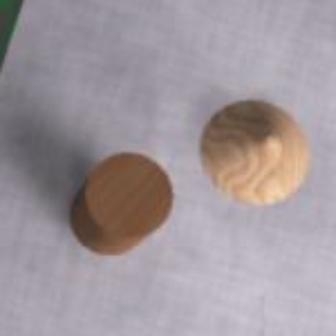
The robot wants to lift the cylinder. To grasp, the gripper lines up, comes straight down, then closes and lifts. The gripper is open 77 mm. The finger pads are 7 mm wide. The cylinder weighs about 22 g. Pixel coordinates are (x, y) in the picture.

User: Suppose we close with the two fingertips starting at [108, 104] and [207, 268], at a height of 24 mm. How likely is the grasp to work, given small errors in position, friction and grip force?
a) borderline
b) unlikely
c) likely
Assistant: b
